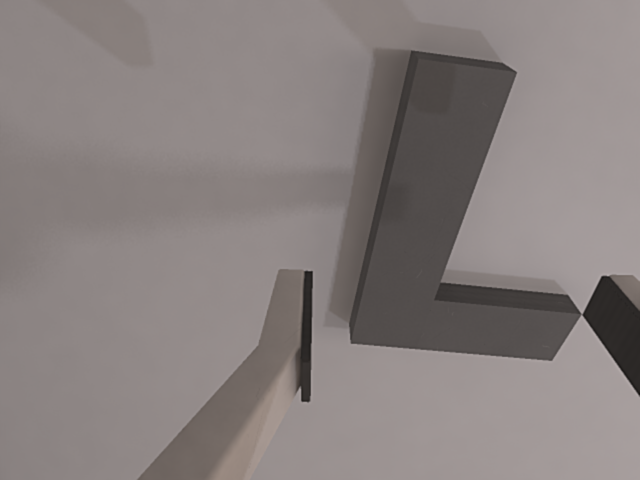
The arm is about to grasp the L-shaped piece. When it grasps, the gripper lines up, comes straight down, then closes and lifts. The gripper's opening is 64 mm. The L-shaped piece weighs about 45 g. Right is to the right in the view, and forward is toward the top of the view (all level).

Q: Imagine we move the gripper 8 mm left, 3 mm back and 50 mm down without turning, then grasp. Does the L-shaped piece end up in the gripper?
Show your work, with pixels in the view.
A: Open fingertips: [289, 195] and [483, 199]
Their height above the table: 6 mm
Way in: clear.
The fingers overlap it by 5 mm from their tips.
Width at the pads: 27 mm
Once gripped, the pads press on it head-on.
Weight: about 45 g
Center of mass: [443, 263], 30 mm horizontally from the middle of where it's gripped
The pads can hold that.
Answer: Yes

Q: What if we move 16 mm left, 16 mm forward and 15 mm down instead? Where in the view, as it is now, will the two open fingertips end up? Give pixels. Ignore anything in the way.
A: [245, 199] and [515, 204]

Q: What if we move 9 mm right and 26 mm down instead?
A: [345, 228] and [573, 232]

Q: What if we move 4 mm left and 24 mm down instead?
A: [298, 233] and [531, 237]

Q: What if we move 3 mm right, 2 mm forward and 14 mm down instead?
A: [323, 248] and [575, 253]

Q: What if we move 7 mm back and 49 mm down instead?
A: [314, 207] and [506, 211]

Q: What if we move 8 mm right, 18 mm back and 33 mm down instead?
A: [341, 264] and [542, 267]

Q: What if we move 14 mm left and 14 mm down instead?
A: [260, 253] and [508, 258]
